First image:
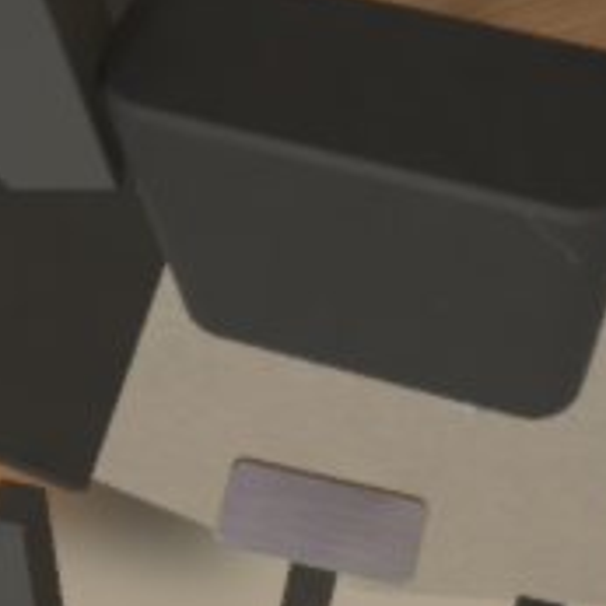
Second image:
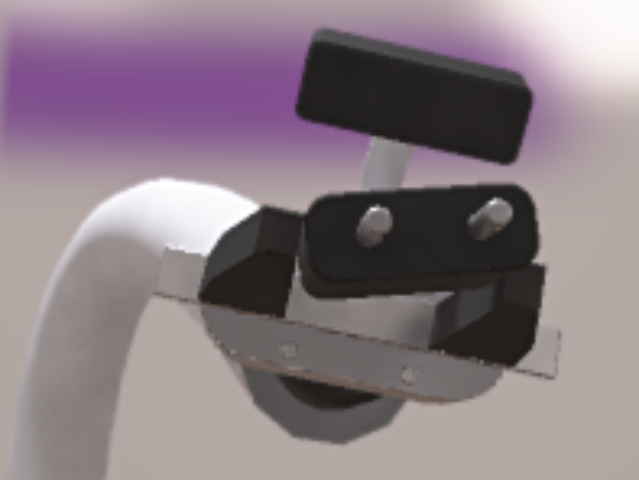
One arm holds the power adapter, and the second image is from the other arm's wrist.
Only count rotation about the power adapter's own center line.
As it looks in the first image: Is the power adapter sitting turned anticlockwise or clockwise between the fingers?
clockwise
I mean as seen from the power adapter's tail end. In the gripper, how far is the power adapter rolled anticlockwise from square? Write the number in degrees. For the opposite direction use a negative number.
-16
